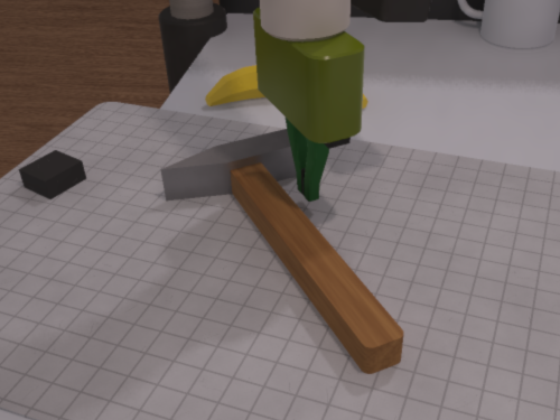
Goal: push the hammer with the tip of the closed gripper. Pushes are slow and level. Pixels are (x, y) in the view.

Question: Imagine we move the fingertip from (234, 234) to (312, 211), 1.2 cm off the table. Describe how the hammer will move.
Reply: It slides, and turns counterclockwise by about 30° (seen from above).
